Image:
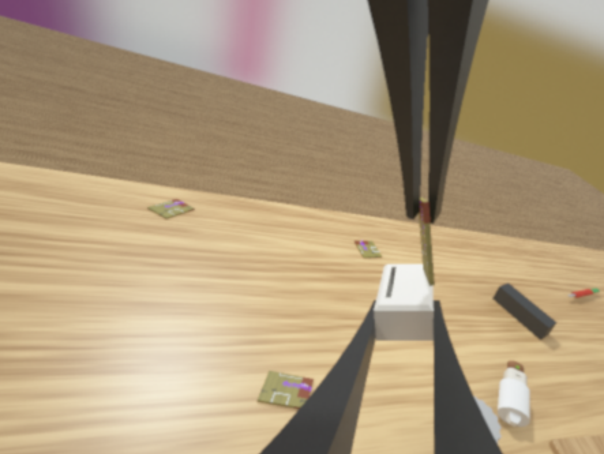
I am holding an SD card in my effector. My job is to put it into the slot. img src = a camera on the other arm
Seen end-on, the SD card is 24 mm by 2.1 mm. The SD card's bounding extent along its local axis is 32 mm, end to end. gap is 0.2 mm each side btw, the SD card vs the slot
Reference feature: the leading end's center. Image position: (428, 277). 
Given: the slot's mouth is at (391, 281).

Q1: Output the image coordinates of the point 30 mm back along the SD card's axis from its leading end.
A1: (422, 204)

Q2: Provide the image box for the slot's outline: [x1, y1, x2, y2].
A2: [385, 266, 396, 297]

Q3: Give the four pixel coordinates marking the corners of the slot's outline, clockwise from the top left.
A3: (391, 266), (396, 266), (391, 297), (385, 297)

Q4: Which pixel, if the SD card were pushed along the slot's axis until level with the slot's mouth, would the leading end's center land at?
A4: (428, 285)

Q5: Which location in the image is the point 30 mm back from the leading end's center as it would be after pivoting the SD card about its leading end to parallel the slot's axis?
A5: (428, 208)

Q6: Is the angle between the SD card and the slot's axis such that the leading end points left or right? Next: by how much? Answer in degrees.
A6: Right, 3°

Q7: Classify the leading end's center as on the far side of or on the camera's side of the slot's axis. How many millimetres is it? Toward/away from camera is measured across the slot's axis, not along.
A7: Camera's side, 4.5 mm

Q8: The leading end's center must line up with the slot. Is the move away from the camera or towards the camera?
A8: Away

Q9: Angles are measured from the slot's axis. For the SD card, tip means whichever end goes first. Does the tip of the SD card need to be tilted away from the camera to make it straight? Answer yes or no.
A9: yes

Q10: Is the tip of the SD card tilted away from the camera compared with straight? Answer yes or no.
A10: no

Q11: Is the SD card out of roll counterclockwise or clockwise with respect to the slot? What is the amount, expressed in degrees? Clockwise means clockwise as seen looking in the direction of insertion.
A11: Counterclockwise, 8°

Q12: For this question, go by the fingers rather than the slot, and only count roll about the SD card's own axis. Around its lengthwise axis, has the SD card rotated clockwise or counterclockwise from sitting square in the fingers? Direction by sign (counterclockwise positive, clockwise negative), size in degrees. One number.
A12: +25

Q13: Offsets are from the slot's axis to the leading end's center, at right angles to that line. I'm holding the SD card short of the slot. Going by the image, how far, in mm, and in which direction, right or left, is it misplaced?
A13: 15.5 mm, right

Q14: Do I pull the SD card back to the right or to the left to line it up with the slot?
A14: left
